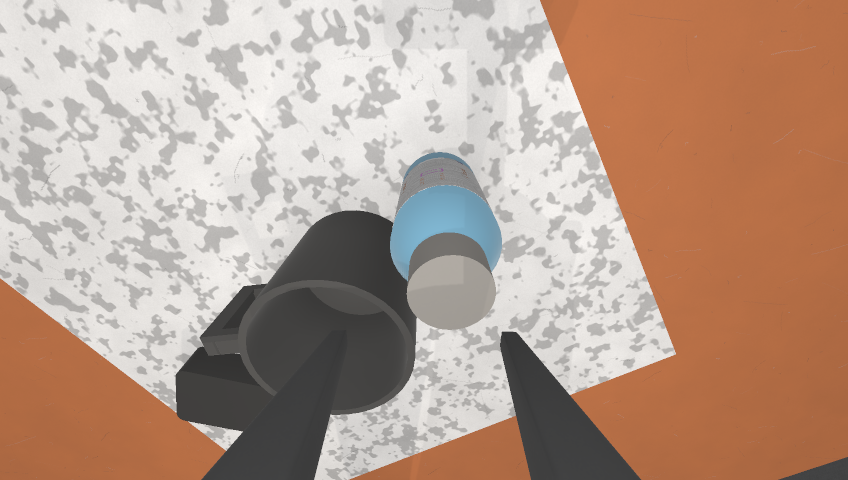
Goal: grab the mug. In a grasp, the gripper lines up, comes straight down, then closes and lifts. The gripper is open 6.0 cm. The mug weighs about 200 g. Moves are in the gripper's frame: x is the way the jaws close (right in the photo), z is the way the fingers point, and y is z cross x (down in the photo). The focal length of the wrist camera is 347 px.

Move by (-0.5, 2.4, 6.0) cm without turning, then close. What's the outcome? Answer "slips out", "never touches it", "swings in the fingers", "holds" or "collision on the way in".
holds

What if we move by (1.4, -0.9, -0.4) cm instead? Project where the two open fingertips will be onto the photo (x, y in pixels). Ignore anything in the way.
(379, 326) and (542, 328)

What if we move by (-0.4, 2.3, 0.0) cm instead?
(343, 381) and (486, 382)
